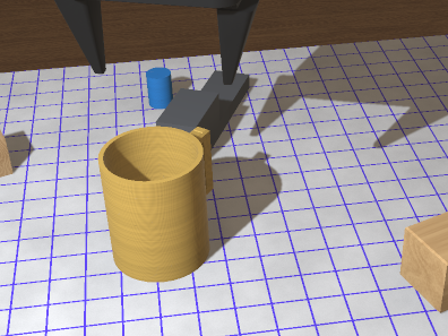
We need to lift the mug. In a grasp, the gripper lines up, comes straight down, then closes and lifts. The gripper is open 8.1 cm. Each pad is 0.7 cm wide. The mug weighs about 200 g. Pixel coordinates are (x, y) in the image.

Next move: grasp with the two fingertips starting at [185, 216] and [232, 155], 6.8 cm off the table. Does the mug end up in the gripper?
No
